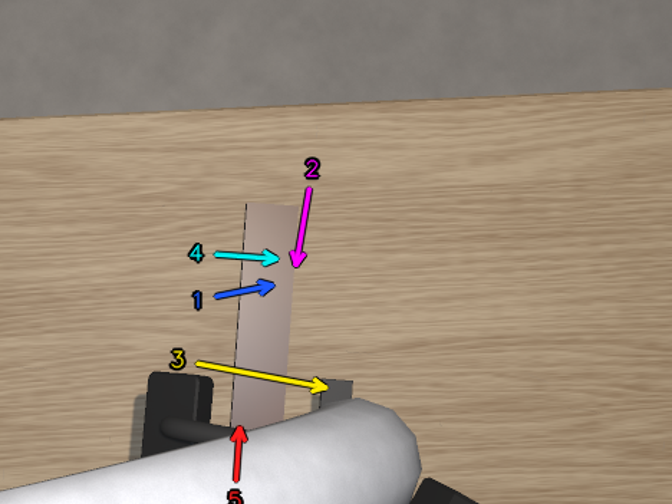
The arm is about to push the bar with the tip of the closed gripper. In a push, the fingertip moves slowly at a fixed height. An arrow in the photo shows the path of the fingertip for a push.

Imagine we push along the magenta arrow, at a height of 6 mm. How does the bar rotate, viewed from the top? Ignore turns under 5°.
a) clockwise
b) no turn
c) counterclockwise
b
